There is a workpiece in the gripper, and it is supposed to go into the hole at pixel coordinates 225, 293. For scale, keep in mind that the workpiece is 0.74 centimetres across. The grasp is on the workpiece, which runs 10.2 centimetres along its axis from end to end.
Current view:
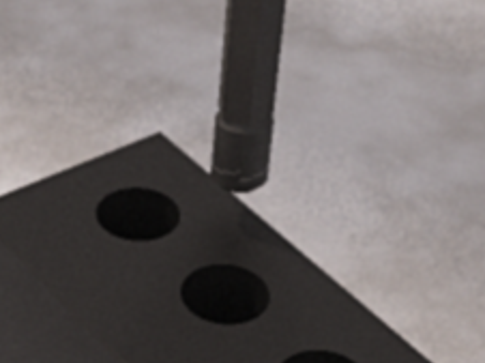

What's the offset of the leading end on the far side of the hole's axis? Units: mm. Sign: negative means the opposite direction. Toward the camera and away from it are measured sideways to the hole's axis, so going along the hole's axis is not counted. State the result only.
15.9

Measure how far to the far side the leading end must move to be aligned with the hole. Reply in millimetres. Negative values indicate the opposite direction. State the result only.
-15.9

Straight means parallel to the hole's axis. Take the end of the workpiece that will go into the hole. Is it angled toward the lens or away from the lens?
Toward the lens

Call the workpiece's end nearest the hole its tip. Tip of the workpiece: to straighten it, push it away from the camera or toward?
Away
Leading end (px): [238, 182]
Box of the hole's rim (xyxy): [180, 263, 270, 325]
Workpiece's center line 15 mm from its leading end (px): [248, 76]
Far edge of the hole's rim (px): [228, 264]
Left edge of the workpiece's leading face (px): [217, 180]
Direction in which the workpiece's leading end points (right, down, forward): [-0.05, 0.80, 0.59]
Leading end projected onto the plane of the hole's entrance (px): [235, 211]
